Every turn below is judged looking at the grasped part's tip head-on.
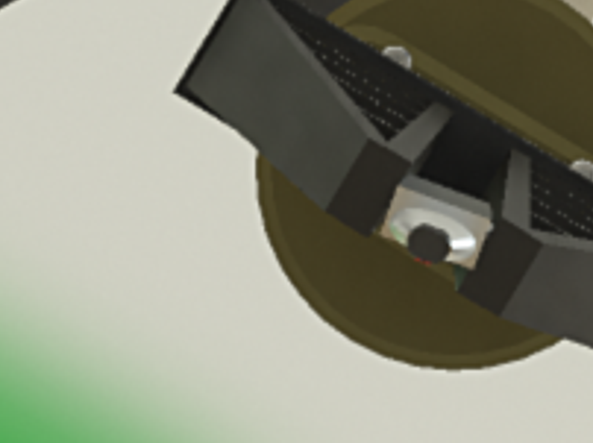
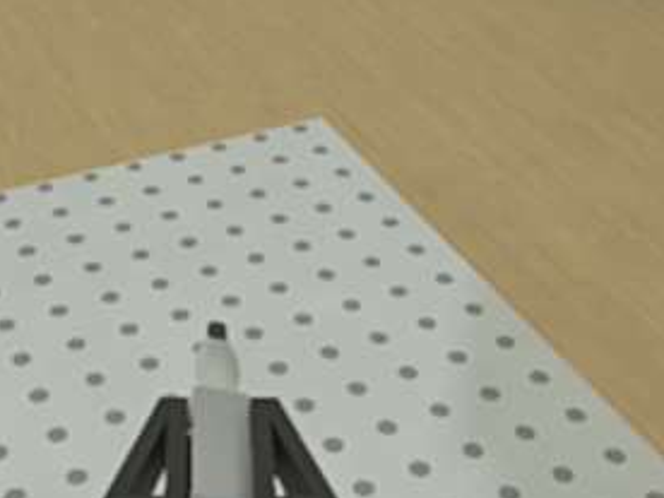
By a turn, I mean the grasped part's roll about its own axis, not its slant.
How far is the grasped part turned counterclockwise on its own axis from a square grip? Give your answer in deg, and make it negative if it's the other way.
10.9
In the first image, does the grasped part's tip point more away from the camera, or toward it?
toward
